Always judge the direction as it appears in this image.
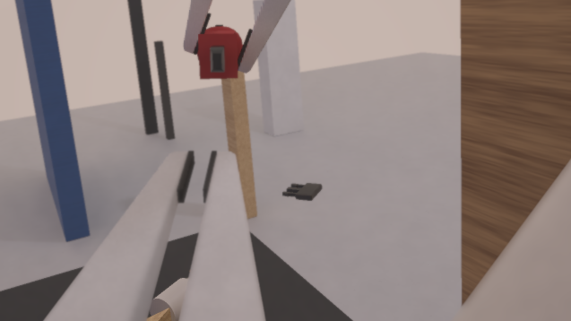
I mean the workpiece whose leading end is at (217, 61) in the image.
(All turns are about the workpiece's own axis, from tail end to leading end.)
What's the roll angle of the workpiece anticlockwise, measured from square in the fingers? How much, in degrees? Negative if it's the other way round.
22
